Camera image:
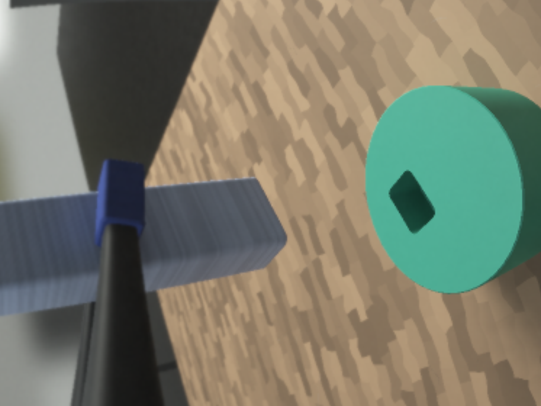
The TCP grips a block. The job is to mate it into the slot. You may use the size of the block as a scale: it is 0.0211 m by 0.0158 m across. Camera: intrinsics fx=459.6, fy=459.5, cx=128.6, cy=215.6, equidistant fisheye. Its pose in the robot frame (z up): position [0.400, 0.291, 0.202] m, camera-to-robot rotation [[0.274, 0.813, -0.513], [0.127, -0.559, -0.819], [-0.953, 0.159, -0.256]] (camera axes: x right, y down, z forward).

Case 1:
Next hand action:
Swing the block's back end 2° down in the image and 5° farther from the camera, pivoting on its tip. Move the block 3.8 mm down in the image and 20.3 mm farther from the camera. Then guide it straight in.

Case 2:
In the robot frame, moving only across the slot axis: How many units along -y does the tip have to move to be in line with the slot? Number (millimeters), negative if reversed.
19.8

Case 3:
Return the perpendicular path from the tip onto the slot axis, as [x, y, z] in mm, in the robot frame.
[-5.8, -19.8, 0.0]

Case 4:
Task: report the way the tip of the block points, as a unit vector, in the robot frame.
[-0.01, -0.10, -0.99]

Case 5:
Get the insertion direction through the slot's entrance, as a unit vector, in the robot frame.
[0.00, 0.00, -1.00]

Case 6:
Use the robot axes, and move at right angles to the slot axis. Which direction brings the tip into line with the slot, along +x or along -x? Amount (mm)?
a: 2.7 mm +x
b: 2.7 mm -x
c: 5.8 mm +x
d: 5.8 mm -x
d
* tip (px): [260, 222]
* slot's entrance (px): [411, 202]
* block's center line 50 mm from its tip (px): [76, 249]
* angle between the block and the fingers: 73°
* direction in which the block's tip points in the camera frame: [0.93, -0.11, 0.34]
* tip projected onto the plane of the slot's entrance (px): [447, 183]
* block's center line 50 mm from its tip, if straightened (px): [74, 258]
